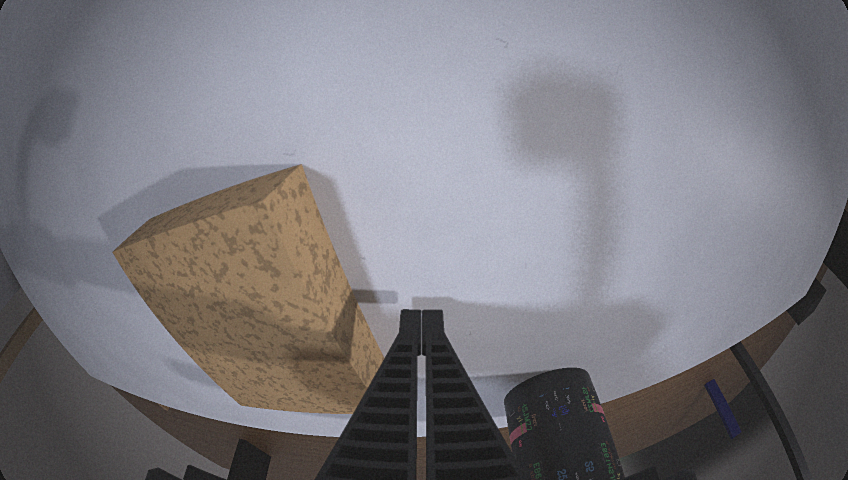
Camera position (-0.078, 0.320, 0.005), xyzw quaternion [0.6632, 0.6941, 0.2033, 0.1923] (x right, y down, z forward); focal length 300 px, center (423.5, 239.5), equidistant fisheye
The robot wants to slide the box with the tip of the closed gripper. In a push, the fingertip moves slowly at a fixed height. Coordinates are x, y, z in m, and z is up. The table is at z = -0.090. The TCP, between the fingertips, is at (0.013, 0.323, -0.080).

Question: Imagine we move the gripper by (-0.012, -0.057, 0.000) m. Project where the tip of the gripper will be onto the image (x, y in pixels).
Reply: (283, 286)

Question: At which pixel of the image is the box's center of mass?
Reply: (254, 323)

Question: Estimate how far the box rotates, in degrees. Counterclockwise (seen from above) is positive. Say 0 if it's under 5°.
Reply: 15
